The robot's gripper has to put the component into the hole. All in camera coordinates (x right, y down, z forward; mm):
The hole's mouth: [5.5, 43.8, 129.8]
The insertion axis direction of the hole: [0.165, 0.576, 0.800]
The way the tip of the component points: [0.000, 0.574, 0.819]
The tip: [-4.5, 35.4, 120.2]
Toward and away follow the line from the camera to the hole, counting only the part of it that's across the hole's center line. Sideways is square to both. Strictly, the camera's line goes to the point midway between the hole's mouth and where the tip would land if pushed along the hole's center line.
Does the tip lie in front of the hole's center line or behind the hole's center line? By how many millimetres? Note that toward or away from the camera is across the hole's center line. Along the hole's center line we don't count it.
behind, 5 mm

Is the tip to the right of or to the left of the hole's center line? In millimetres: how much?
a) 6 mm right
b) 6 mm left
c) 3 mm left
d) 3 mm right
b

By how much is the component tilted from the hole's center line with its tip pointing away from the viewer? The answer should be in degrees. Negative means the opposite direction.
4.9

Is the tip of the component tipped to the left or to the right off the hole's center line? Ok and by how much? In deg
left, 8.2 degrees
